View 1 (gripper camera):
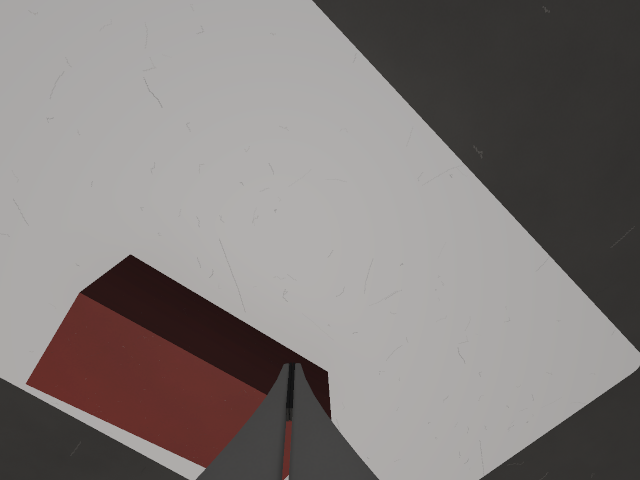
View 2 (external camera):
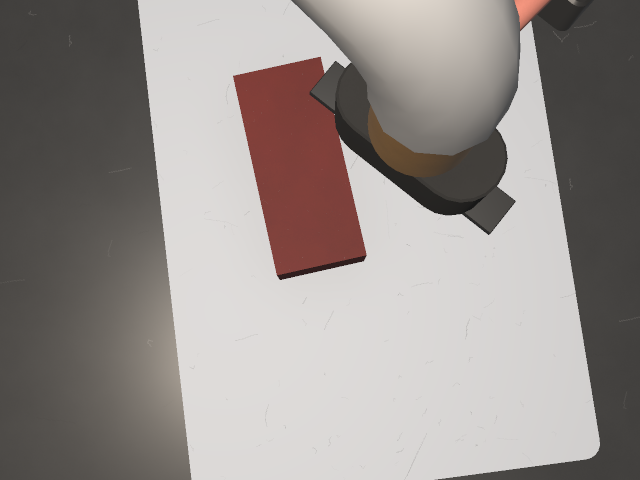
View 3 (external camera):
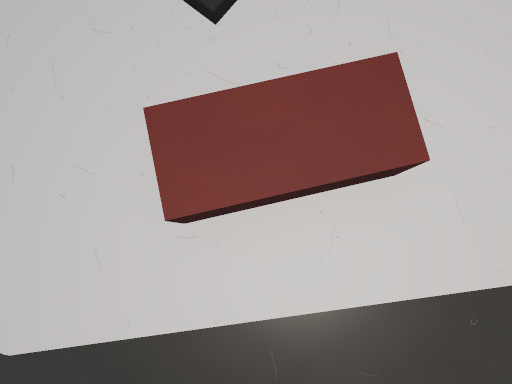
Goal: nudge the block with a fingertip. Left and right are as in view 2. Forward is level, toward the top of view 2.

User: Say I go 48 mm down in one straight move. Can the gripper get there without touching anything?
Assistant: Yes
